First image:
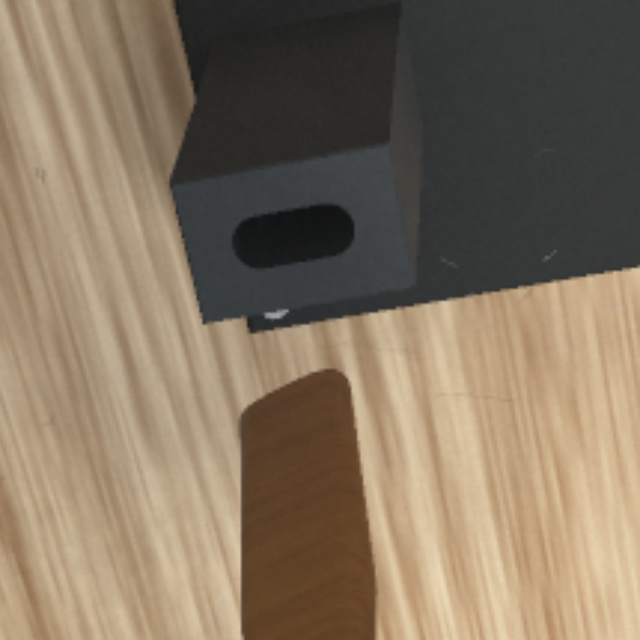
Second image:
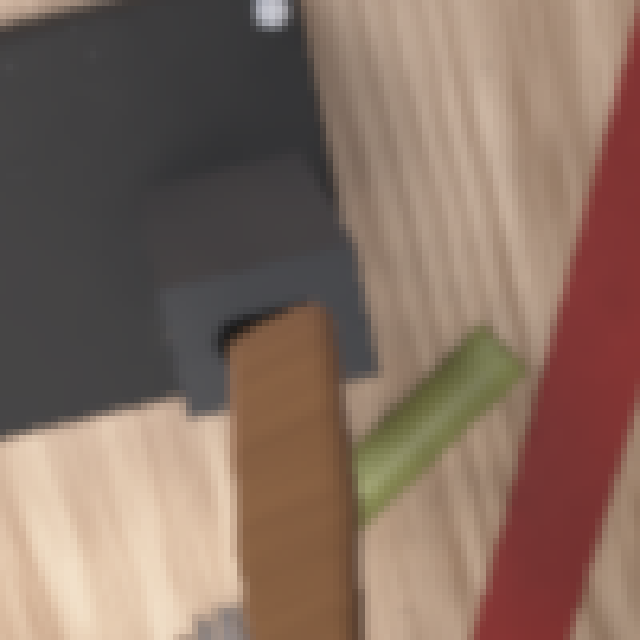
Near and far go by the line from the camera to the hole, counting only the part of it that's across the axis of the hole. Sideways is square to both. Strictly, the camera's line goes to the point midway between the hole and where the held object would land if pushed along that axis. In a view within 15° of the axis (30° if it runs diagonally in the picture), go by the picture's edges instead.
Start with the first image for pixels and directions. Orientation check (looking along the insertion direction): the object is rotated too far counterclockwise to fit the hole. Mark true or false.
True

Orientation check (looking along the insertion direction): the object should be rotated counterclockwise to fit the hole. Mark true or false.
False

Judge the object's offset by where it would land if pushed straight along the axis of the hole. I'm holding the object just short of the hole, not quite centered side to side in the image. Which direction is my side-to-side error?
Rightward.

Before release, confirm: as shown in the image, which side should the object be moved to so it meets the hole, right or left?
Left

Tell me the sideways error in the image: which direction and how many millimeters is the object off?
Right, 3.4 mm

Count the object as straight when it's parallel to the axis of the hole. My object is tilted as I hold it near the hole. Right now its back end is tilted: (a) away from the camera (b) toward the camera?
b

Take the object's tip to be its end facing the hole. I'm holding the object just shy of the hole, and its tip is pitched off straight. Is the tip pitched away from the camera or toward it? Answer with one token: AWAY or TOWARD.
AWAY

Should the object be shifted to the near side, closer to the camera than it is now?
Yes

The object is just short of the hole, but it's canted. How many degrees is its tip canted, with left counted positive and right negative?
+4°

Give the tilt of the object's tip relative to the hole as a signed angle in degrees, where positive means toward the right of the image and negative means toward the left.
-4°

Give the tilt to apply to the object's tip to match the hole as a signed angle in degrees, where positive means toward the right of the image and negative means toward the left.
+4°
